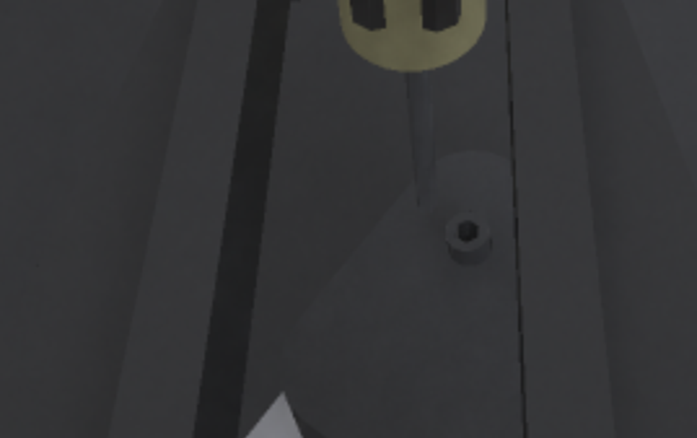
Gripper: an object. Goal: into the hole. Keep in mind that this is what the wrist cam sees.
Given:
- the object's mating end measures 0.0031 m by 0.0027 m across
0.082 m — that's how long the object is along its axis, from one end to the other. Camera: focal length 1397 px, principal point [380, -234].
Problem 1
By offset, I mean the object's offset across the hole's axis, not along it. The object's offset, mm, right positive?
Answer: -4.4 mm

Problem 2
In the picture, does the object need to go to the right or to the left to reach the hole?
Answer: It needs to go to the right.

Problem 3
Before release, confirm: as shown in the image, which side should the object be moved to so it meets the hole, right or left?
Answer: Right

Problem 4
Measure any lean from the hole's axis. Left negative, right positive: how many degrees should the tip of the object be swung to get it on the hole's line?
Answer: 6°

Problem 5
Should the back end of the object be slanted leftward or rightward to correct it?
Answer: It should be slanted leftward.

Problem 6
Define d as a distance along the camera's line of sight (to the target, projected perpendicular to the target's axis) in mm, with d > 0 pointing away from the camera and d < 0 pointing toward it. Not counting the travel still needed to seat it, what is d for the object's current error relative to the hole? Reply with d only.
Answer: 1.2

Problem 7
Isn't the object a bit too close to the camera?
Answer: No

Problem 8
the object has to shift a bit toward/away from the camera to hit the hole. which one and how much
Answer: toward, 1.2 mm
